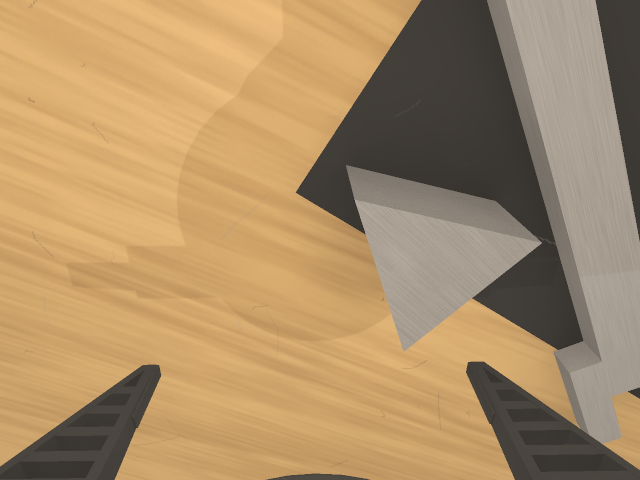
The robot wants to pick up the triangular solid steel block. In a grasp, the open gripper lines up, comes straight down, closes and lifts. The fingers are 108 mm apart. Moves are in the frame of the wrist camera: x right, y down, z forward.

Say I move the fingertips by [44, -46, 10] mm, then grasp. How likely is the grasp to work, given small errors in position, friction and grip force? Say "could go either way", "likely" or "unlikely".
could go either way
